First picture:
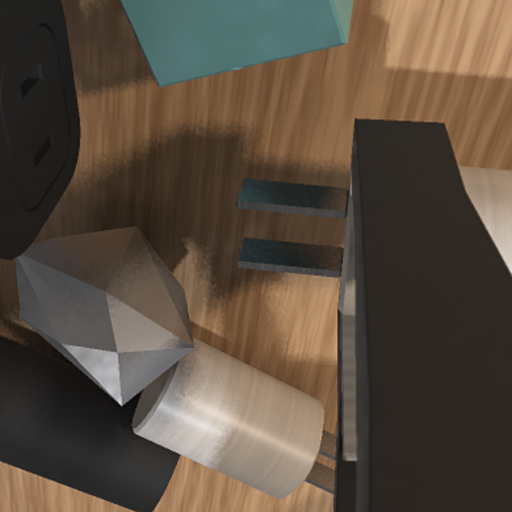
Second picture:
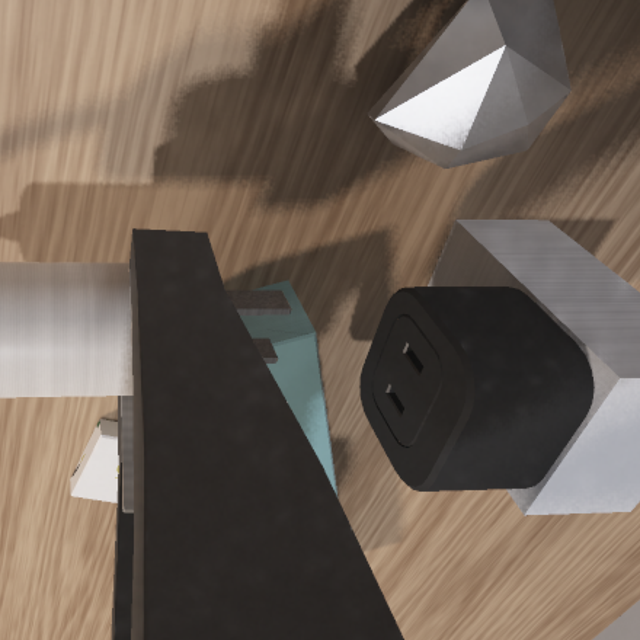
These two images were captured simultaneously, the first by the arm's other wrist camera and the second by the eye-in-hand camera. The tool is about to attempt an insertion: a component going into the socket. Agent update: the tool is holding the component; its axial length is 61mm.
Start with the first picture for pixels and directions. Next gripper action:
Move the component 14 mm toward the top of the picture and 9 mm toward the viewer. Then guide it straight in.
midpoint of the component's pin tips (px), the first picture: (239, 223)
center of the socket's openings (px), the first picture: (38, 118)
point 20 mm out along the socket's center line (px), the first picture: (162, 129)
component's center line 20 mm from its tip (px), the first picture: (357, 235)
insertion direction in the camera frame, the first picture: [-0.99, -0.10, 0.05]
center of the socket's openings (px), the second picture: (403, 380)
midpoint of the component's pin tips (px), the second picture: (280, 327)
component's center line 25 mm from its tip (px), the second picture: (159, 327)
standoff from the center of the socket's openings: 32 mm
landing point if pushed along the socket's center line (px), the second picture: (430, 325)
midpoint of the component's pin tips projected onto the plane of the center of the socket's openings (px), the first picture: (51, 204)
